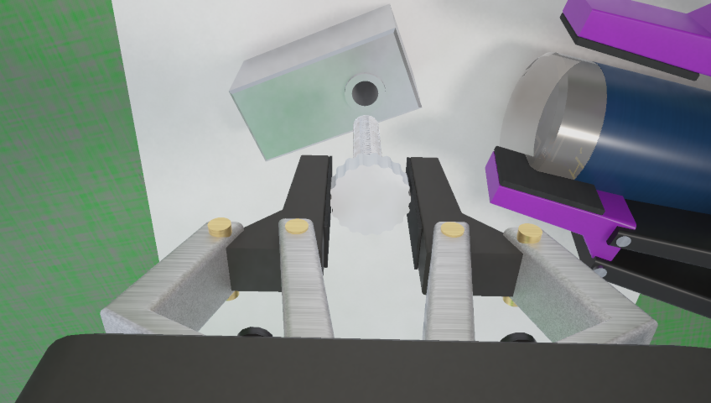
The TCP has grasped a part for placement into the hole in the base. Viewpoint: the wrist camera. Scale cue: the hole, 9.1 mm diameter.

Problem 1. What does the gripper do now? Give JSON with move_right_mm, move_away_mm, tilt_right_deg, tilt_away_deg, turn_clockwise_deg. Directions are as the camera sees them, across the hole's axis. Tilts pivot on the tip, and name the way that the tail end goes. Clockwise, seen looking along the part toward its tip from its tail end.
{"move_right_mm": 0.2, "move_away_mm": 0.3, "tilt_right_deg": 0, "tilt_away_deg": 2, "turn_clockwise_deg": 0}
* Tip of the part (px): (365, 126)
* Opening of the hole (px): (365, 93)
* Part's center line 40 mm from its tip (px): (369, 192)
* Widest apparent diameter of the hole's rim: 26 px
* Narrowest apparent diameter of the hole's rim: 25 px
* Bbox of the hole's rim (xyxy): [351, 81, 378, 106]
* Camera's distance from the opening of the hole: 19.3 cm
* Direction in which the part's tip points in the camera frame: [0.01, -0.51, 0.86]
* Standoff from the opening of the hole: 26.9 mm
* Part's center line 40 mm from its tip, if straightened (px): (368, 198)
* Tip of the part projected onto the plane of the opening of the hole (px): (364, 92)
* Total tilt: 2 degrees
